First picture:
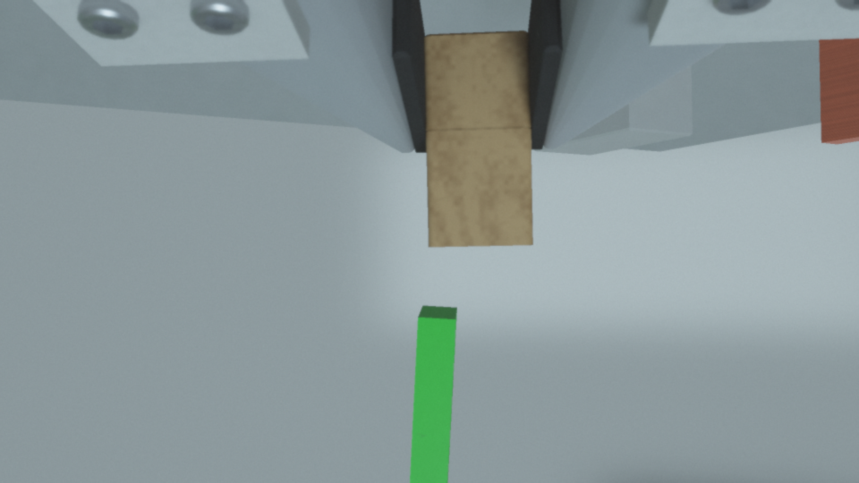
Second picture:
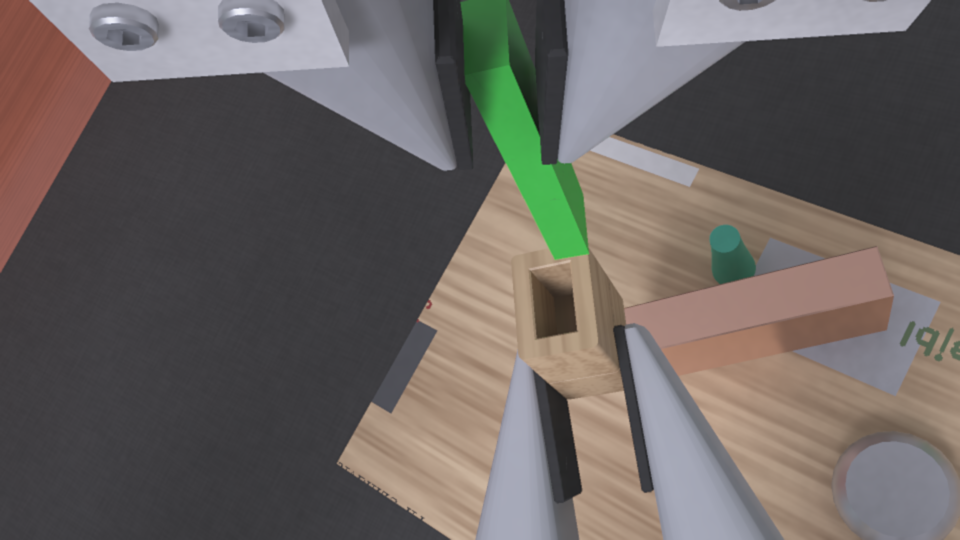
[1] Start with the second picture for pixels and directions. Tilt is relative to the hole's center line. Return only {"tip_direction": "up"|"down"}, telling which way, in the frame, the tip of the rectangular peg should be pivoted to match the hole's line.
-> {"tip_direction": "up"}
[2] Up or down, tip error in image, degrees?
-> Down 3°
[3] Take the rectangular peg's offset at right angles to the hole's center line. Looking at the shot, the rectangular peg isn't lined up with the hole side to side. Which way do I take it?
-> Left
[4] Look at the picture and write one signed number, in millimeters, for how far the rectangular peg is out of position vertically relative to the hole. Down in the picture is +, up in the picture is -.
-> -7.4 mm
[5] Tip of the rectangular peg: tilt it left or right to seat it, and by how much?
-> Right by 4°
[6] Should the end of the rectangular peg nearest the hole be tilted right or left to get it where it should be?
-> right
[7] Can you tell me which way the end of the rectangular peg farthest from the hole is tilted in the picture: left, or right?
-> Right
